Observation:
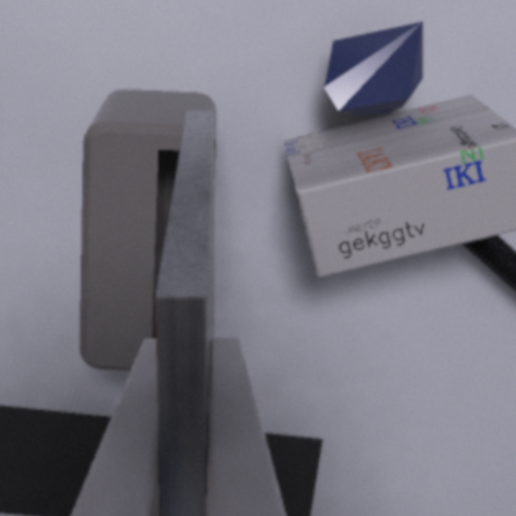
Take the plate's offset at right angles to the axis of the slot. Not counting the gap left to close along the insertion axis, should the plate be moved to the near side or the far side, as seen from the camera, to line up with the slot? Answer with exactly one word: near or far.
far
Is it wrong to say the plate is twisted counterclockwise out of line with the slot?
No
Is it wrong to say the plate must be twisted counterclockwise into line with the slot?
Yes
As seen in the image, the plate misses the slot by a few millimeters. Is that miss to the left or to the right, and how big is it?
To the right, 6.2 mm
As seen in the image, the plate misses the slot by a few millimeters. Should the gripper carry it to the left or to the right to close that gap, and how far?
To the left, 6.2 mm
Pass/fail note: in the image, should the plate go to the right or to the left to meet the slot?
To the left
